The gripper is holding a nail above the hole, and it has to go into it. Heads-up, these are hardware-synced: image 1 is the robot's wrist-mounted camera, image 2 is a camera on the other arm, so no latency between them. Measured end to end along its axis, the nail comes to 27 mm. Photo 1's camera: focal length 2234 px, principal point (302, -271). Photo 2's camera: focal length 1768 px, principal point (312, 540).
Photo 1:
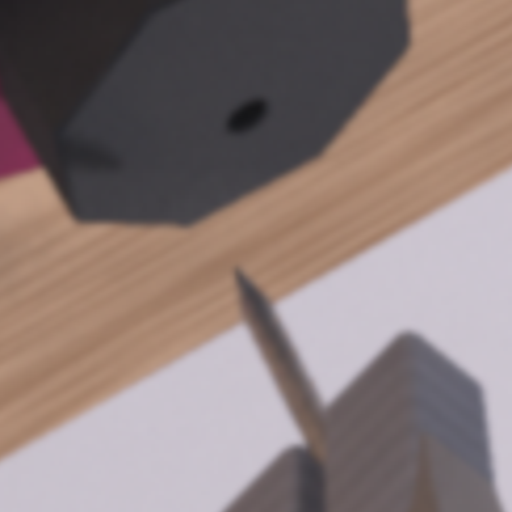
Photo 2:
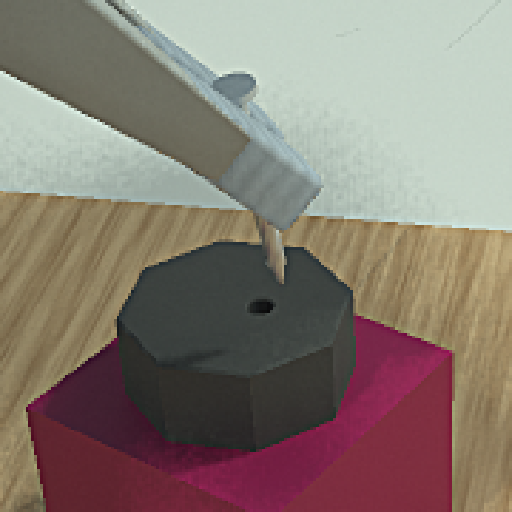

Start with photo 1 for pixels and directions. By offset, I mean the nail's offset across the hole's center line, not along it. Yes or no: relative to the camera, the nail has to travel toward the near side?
Yes
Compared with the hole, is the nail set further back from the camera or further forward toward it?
Further back
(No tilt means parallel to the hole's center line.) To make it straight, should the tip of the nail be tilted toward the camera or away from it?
The tip should be tilted 7.7° toward the camera.
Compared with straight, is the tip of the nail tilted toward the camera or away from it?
The tip is tilted 7.7° away from the camera.
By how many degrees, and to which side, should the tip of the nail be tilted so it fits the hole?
4.1° to the left
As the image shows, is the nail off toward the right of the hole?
No
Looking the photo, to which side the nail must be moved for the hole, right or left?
Right
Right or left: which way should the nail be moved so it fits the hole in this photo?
right
